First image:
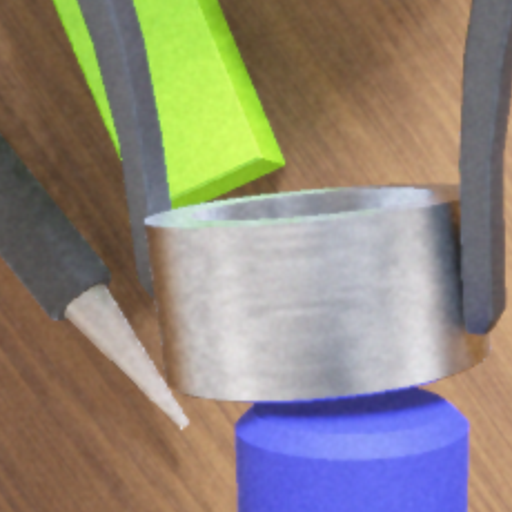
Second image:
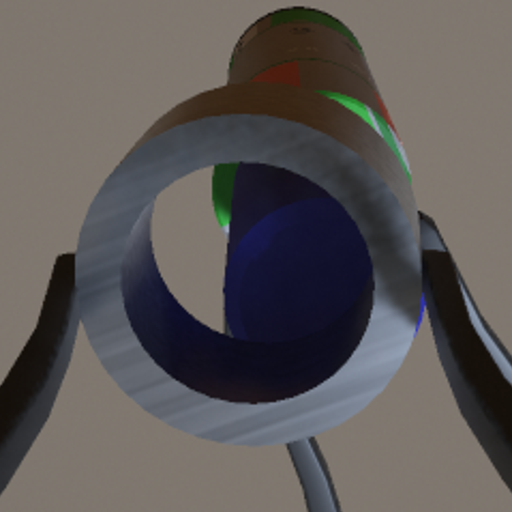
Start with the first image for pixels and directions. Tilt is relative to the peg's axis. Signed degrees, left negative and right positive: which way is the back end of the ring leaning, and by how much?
-5°
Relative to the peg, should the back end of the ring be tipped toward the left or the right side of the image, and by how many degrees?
Toward the right side, 5 degrees
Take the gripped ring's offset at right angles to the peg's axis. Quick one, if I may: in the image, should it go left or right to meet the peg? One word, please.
right
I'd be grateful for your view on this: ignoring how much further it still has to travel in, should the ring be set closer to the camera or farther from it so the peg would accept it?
closer
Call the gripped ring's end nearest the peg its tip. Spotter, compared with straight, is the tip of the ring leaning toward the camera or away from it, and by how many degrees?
Toward the camera, 2°
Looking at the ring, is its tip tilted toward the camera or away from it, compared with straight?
toward
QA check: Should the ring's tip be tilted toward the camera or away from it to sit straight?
The tip should be tilted 2° away from the camera.
